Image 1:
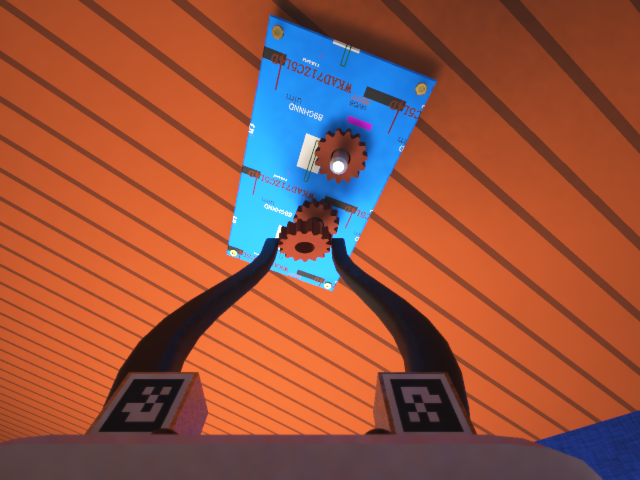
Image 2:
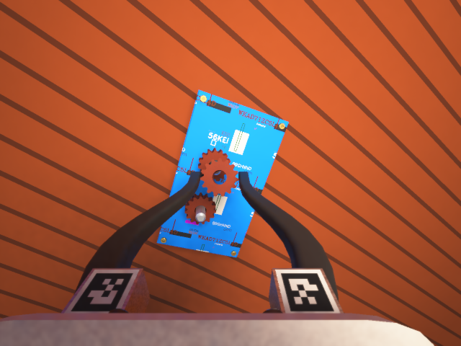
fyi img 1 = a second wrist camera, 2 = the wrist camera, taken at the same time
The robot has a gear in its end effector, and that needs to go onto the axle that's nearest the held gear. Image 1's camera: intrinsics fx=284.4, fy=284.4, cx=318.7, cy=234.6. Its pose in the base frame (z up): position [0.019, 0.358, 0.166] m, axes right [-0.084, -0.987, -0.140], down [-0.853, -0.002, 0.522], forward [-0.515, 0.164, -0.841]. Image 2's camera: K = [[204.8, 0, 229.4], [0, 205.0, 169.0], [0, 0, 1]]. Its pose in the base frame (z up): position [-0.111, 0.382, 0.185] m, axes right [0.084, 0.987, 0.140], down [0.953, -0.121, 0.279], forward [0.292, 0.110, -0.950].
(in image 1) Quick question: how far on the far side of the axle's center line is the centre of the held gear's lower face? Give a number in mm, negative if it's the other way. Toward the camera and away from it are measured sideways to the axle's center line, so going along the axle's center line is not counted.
-3.2

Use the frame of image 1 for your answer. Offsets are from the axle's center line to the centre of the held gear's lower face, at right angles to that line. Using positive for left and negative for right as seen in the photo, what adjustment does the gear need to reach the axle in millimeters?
-3.8 mm

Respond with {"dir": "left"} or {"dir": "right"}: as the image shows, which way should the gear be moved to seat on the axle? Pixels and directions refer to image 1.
{"dir": "right"}

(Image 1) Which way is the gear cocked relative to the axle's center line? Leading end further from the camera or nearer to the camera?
nearer

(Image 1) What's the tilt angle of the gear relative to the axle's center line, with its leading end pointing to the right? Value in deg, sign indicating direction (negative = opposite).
-14

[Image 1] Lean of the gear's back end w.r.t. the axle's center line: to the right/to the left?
right
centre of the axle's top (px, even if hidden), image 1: (311, 236)
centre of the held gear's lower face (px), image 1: (304, 235)
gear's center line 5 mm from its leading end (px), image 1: (304, 242)
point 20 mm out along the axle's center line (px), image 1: (305, 257)
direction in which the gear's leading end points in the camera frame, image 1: [-0.02, -0.79, 0.61]
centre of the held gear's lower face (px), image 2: (220, 177)
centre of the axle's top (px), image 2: (216, 170)
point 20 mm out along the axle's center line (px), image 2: (218, 178)
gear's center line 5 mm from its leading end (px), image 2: (219, 177)
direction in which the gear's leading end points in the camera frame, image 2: [0.02, 0.07, 1.00]
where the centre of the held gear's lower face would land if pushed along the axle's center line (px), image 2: (219, 175)
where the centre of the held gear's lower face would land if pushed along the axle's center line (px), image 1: (306, 229)
